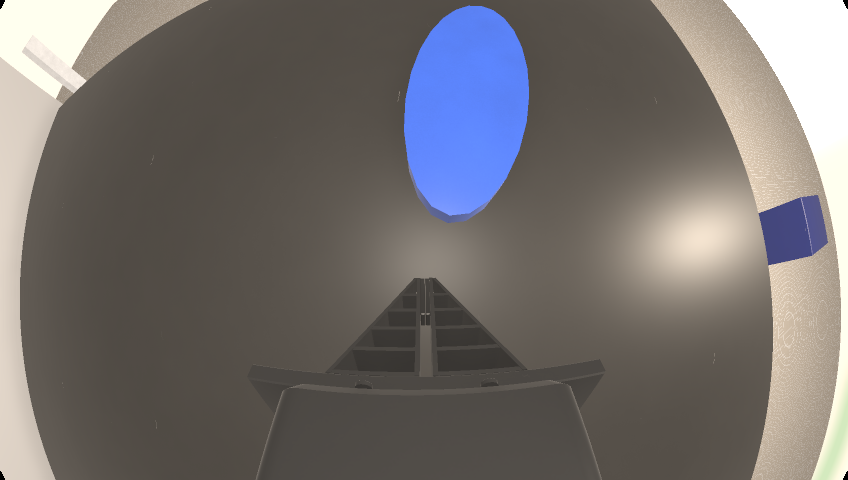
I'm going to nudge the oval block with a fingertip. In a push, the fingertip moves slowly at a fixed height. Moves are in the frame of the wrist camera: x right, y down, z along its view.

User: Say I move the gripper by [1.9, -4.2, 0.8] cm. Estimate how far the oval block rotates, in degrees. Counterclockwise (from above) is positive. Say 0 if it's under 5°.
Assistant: 0
